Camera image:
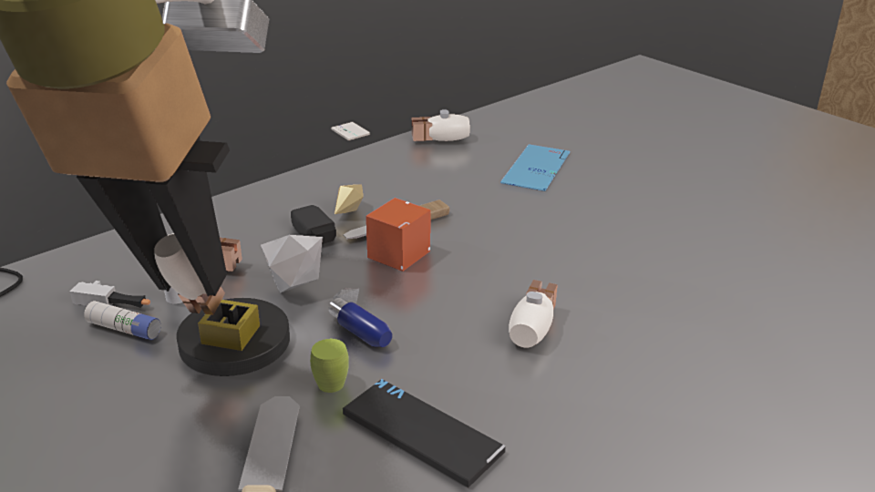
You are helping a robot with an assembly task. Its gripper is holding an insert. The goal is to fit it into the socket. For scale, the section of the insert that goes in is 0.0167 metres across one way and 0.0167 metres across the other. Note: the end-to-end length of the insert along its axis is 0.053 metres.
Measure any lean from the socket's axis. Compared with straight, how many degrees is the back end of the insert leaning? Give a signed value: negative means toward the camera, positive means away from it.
-12°
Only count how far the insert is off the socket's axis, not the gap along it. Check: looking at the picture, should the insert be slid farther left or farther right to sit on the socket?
Farther right
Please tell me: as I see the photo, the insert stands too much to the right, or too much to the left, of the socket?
Too much to the left
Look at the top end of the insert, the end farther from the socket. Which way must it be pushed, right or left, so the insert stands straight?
Right
